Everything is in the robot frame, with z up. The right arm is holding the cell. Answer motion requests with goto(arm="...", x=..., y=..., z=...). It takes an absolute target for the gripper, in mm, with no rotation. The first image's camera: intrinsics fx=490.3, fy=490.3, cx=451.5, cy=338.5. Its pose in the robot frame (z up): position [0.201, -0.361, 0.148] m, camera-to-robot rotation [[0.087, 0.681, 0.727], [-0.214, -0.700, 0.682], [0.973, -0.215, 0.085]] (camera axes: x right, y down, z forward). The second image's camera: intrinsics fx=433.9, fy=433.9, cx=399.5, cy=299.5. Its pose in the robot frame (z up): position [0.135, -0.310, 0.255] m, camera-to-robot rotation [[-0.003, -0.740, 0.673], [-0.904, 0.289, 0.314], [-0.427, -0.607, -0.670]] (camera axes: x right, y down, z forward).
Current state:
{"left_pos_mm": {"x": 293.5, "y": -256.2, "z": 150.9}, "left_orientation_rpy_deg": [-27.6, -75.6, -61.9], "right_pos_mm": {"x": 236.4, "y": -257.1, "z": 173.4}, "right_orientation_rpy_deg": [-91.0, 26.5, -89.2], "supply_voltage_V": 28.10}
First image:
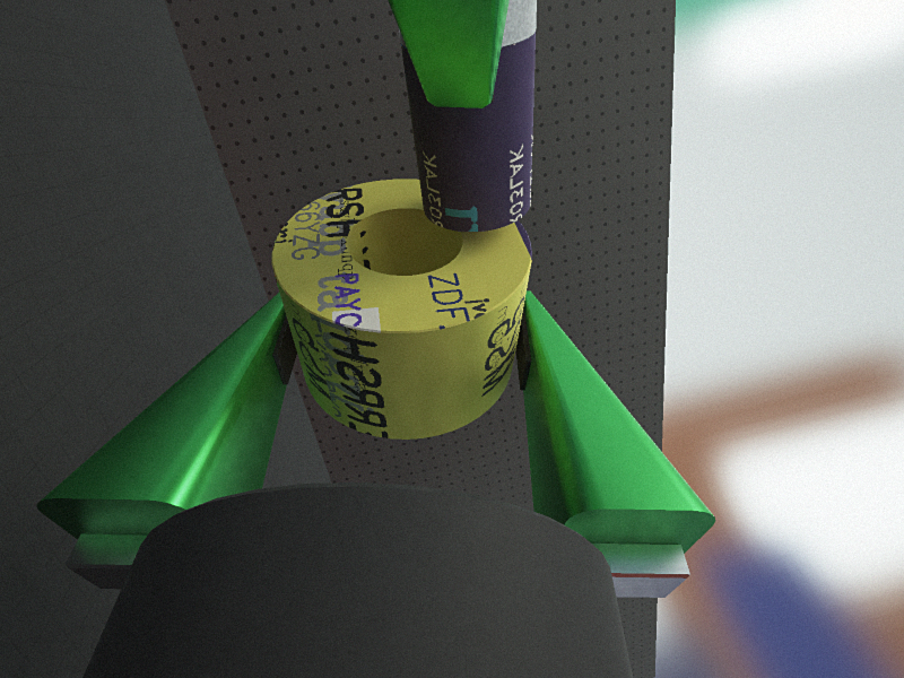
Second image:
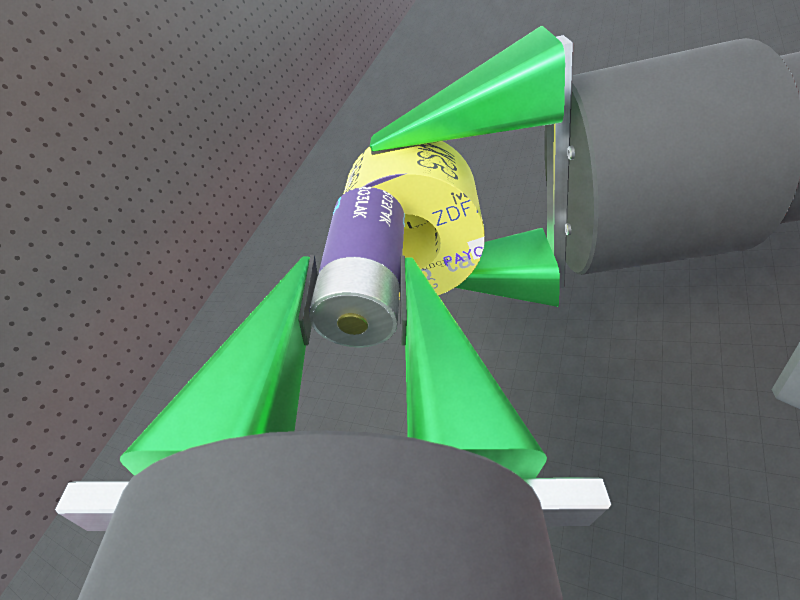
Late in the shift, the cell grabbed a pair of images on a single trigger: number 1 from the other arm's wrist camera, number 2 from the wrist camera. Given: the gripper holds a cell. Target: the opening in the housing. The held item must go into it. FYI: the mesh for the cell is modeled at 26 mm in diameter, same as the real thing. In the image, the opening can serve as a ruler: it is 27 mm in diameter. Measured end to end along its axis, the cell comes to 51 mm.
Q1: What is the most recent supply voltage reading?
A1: 28.10 V
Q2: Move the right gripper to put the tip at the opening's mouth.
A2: goto(arm="right", x=237.8, y=-263.4, z=154.5)
